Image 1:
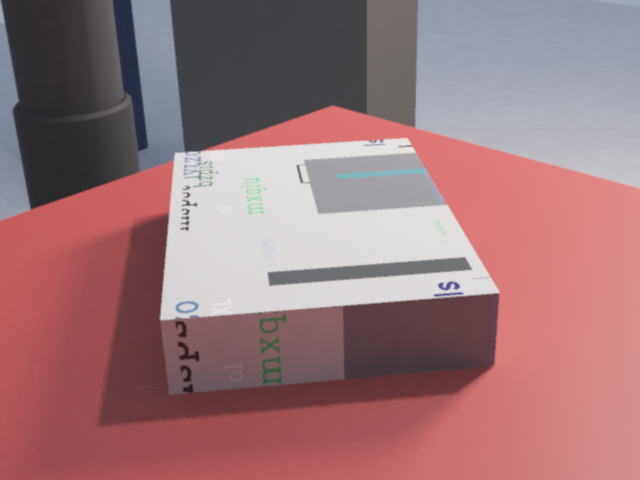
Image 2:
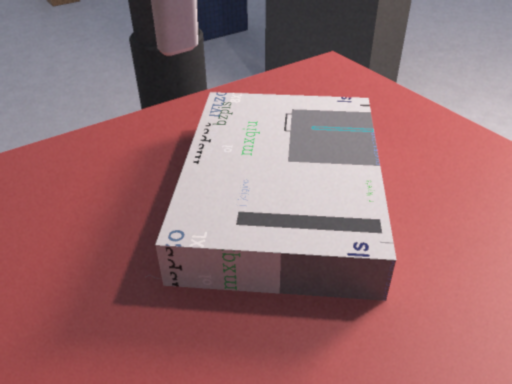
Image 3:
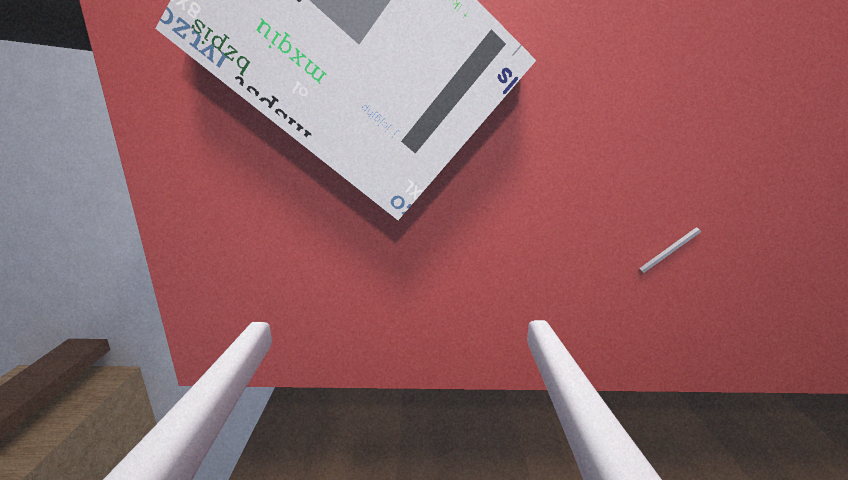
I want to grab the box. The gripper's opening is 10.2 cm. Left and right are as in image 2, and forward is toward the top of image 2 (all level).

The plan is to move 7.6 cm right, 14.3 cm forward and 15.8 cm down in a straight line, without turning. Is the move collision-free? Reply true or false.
false
